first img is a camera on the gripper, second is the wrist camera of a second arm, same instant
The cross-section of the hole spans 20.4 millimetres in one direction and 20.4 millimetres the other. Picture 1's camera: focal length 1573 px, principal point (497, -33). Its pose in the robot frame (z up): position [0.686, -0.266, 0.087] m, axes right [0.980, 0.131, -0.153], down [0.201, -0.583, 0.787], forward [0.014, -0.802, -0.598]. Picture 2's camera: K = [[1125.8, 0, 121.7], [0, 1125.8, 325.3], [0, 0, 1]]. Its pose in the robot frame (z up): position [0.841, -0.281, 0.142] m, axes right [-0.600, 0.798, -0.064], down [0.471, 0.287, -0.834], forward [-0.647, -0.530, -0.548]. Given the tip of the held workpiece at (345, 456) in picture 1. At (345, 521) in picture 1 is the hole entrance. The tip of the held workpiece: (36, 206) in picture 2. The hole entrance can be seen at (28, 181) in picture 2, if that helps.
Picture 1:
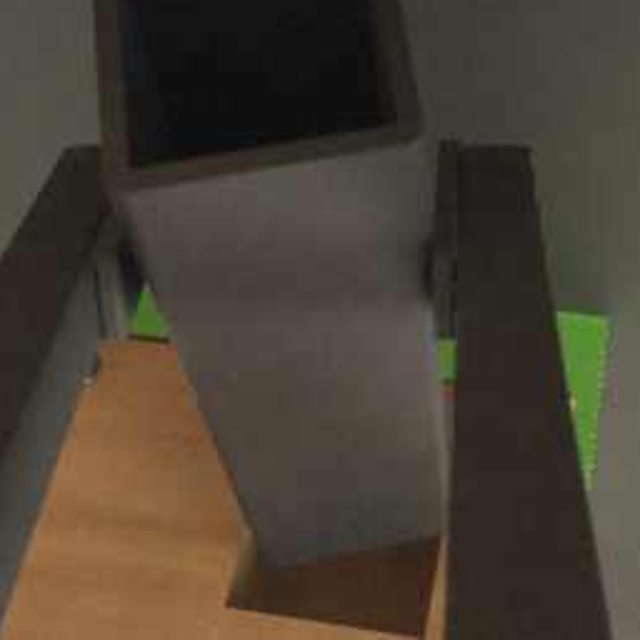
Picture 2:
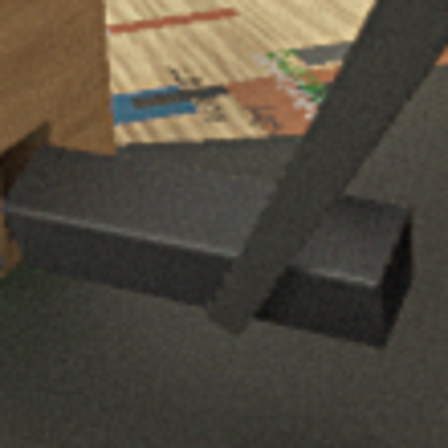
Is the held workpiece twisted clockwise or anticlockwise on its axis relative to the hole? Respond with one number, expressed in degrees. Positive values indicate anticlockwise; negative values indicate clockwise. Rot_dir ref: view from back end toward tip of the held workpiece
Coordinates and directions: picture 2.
20
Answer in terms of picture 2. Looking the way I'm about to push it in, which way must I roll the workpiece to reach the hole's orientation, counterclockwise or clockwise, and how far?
Clockwise, 20°.
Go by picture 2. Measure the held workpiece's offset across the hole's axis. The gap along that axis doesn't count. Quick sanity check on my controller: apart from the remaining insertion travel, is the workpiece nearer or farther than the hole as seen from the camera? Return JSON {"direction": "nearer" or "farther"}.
{"direction": "farther"}
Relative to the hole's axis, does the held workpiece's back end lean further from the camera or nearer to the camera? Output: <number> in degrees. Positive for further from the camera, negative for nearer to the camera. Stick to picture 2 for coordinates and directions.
-1
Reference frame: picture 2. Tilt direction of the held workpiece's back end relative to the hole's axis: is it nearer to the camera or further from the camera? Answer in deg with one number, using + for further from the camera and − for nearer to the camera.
-1
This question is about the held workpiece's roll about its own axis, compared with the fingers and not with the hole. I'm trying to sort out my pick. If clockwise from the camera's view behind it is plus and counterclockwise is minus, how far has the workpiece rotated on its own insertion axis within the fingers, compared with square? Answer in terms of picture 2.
-11°
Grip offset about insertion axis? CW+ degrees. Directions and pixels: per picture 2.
-11°
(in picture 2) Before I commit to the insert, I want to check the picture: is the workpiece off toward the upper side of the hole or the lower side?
It's off toward the lower side in the picture.
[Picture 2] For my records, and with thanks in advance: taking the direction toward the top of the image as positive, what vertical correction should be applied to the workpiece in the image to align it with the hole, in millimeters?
+4.9 mm
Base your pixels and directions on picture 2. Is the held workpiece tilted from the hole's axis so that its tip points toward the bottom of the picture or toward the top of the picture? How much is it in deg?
0 degrees
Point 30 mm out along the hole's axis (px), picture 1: (317, 411)
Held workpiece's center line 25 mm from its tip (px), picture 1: (325, 365)
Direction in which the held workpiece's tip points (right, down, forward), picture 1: [0.00, 0.60, 0.80]
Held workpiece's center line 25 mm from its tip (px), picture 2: (137, 226)
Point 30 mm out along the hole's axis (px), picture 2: (153, 205)
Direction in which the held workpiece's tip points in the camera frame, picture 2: [-0.87, -0.21, 0.45]
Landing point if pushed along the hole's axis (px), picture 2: (35, 206)
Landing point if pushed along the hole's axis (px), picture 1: (346, 458)
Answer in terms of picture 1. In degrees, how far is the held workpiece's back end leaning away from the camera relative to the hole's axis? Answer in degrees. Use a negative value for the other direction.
-1
